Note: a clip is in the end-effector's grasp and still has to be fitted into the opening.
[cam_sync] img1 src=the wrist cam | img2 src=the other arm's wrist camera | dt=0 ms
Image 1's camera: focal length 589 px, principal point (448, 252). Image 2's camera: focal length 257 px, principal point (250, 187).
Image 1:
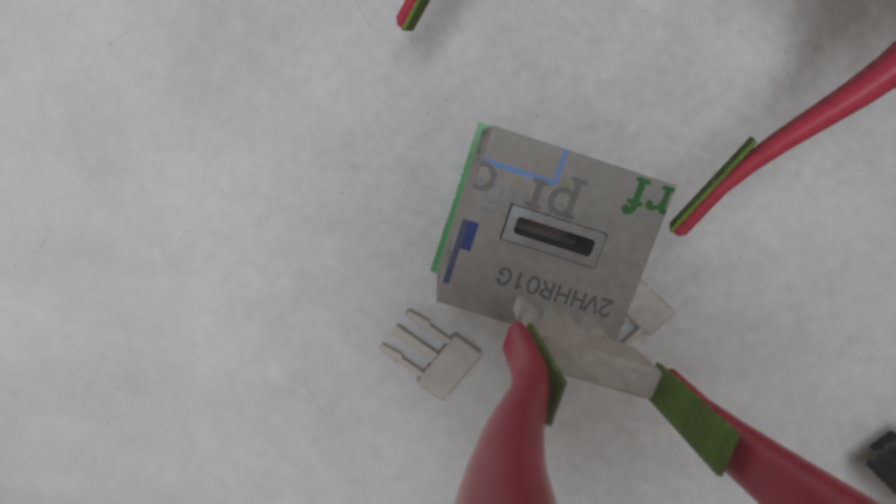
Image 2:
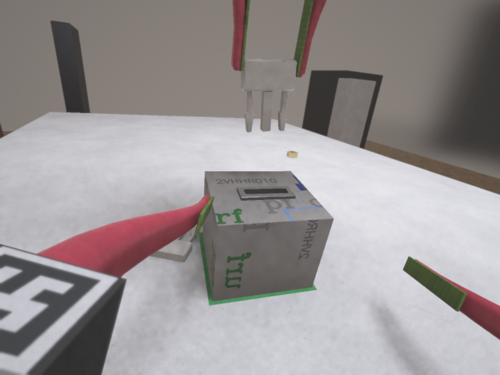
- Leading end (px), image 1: (552, 314)
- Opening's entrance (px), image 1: (554, 236)
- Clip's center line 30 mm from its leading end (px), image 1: (588, 357)
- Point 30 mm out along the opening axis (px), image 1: (575, 254)
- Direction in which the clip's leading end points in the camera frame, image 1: [-0.09, -0.21, 0.97]
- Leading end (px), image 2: (265, 130)
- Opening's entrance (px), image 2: (266, 191)
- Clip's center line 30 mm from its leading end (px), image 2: (268, 73)
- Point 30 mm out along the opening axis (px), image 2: (274, 140)
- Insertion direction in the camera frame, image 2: [-0.11, 0.88, 0.46]
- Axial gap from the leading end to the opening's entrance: 30.3 mm
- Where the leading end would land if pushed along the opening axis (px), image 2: (258, 177)
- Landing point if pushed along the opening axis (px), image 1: (535, 287)
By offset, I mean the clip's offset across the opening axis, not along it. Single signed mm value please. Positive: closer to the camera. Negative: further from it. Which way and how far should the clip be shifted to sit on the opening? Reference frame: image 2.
16.2
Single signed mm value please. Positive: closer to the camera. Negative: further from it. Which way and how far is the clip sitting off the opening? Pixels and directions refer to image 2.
-16.2
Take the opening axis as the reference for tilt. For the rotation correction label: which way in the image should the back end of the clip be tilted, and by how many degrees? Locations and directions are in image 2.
Right, 4.5°
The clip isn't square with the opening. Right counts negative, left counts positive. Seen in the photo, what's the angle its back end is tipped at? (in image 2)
4.5°
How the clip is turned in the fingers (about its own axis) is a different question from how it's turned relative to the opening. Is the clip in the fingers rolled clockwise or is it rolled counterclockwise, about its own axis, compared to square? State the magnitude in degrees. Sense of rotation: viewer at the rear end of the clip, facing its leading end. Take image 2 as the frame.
Clockwise, 0.9°
